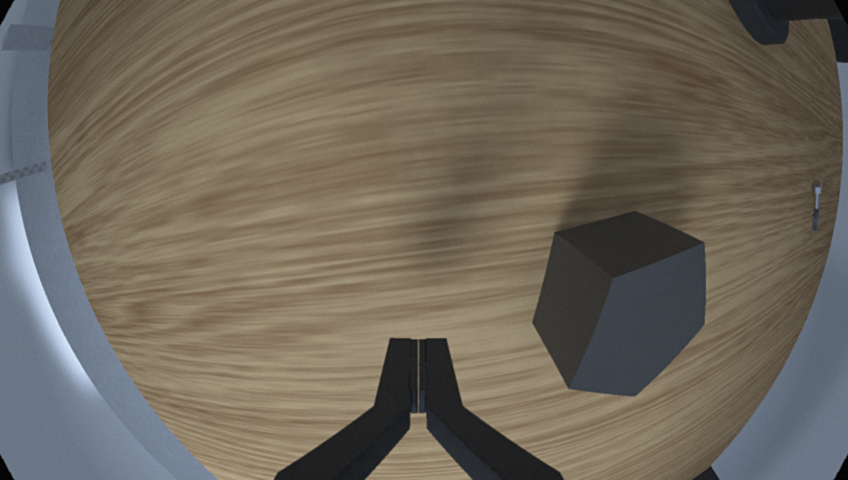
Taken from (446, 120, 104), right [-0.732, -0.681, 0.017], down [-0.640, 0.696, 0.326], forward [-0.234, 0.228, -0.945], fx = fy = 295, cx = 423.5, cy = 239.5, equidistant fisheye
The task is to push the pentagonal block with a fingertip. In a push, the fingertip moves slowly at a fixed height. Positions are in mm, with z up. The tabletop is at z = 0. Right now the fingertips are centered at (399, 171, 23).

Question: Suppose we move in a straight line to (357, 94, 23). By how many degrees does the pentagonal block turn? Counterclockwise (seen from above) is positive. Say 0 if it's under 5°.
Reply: -21

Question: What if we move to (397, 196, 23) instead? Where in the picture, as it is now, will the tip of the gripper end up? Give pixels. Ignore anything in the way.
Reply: (379, 387)

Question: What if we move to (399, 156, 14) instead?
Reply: (447, 309)
